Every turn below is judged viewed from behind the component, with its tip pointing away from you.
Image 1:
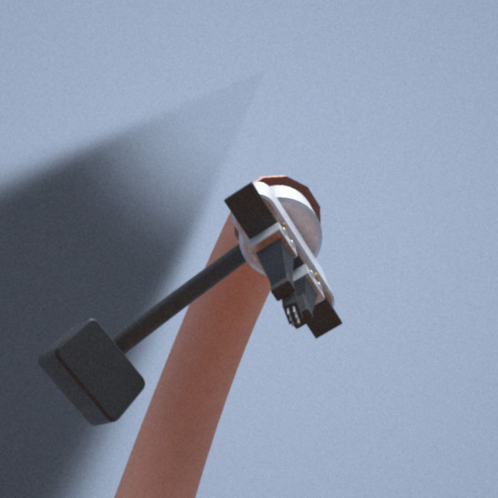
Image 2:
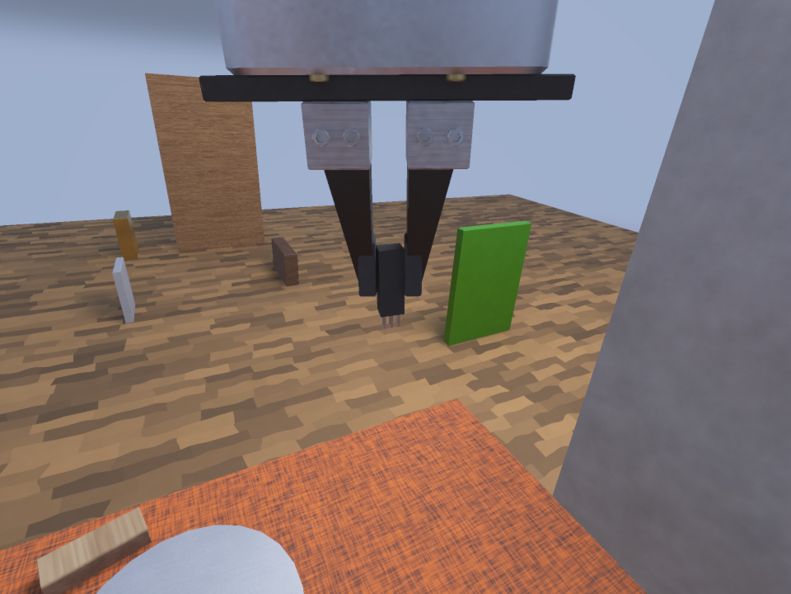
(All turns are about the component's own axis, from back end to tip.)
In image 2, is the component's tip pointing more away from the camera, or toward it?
away

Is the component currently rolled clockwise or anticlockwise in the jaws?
anticlockwise

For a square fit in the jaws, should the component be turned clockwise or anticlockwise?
clockwise

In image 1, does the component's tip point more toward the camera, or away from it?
toward
